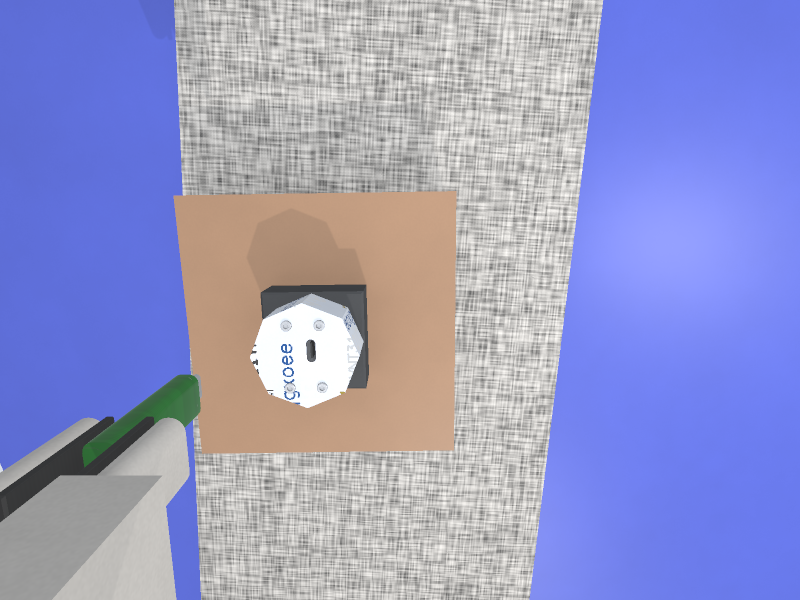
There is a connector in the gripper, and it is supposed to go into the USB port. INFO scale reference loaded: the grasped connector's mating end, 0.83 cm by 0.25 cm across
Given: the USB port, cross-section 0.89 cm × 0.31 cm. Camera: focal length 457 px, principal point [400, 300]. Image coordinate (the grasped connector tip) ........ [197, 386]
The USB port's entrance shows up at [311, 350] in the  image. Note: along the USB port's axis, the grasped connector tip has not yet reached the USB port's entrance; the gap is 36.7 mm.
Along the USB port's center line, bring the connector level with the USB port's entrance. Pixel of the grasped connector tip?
[237, 350]
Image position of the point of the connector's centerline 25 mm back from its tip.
[157, 421]
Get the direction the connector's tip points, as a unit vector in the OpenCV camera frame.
[0.00, -0.20, 0.98]
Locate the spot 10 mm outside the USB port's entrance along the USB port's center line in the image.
[306, 358]
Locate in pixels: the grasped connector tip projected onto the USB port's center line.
[289, 385]
